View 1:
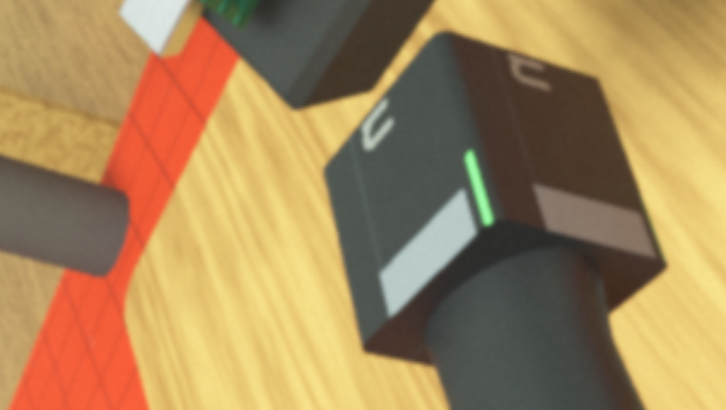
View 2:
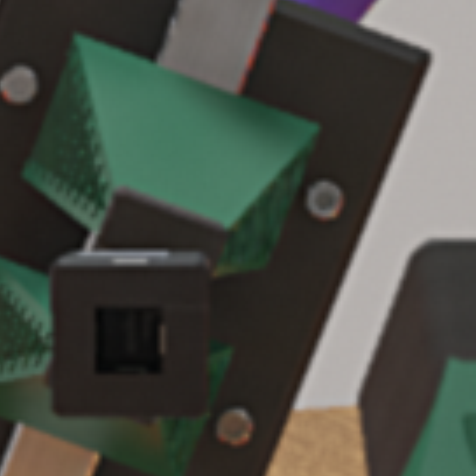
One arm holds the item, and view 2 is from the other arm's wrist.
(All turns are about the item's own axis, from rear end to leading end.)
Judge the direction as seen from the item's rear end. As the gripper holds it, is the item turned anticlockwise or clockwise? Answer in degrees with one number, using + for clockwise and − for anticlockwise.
21
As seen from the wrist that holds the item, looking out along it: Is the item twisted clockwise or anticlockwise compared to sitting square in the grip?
clockwise
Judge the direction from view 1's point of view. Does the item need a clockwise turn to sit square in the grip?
no
